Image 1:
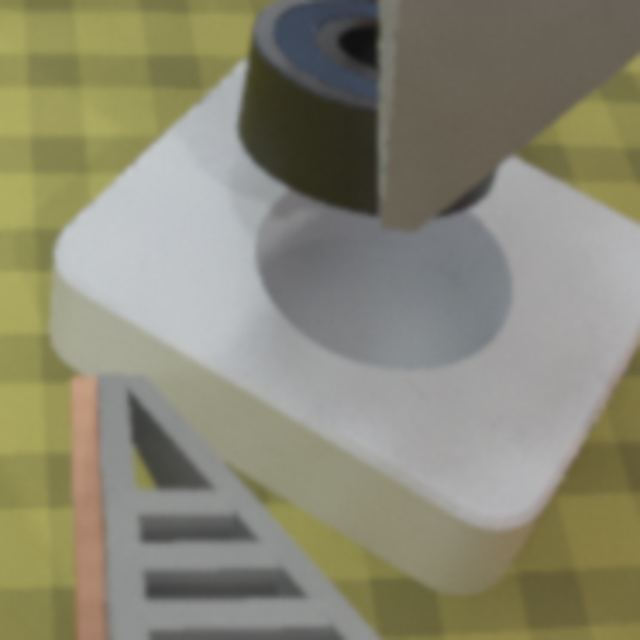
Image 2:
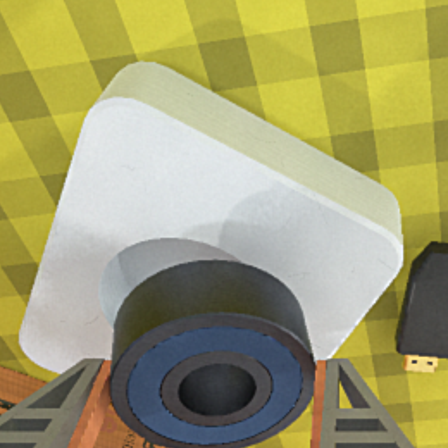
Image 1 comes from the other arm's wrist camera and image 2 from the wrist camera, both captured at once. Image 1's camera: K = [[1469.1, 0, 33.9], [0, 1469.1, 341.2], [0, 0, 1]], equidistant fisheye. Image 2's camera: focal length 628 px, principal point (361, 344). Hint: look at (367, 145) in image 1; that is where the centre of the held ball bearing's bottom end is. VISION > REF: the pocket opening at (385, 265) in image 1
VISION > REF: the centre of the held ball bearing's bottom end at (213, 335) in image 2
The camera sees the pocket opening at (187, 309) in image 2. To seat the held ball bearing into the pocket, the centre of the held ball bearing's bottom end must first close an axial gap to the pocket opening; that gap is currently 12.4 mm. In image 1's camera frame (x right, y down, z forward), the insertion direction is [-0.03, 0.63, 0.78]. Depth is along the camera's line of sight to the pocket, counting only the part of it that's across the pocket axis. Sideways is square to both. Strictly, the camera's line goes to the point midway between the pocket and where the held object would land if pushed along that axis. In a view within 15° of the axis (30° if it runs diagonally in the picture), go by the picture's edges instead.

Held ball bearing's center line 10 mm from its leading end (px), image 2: (216, 376)
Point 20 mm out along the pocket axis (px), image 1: (421, 148)
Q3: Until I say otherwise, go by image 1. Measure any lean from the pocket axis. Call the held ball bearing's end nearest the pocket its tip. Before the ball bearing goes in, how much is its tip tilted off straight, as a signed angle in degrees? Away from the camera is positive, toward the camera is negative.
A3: -12.7°
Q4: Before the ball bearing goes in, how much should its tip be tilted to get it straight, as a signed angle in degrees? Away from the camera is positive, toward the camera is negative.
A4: +12.7°
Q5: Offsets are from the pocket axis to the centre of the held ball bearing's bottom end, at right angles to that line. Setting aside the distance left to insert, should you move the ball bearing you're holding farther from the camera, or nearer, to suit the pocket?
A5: Nearer
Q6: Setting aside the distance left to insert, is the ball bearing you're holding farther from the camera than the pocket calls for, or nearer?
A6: Farther
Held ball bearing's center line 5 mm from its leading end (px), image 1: (375, 109)
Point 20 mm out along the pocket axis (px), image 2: (163, 385)
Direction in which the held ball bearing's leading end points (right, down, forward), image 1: [-0.07, 0.78, 0.62]
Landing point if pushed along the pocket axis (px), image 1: (348, 215)
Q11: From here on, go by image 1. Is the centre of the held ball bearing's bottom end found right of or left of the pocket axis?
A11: Left
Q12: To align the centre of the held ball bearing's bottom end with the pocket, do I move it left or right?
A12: Right
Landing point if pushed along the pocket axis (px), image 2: (224, 291)
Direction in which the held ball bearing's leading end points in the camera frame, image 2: [-0.22, -0.68, 0.70]
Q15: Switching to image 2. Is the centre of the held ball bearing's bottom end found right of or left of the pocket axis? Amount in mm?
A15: Right, 5.6 mm
